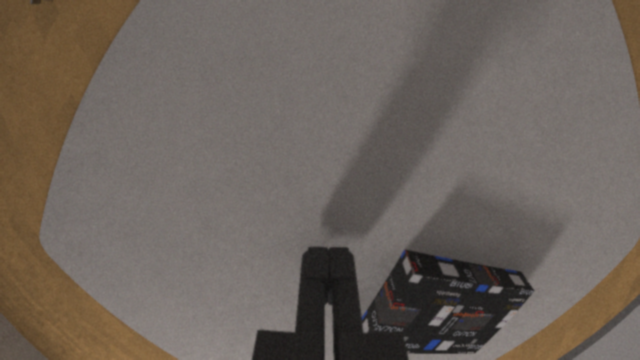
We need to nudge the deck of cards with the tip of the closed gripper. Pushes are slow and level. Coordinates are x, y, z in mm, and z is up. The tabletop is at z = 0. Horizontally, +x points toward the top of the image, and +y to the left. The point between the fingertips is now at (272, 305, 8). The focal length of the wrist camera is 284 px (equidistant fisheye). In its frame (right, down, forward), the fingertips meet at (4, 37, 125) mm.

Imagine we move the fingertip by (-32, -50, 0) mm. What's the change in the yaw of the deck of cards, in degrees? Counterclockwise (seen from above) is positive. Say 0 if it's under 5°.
0

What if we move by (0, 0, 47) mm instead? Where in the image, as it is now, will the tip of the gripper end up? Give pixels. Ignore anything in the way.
(329, 352)
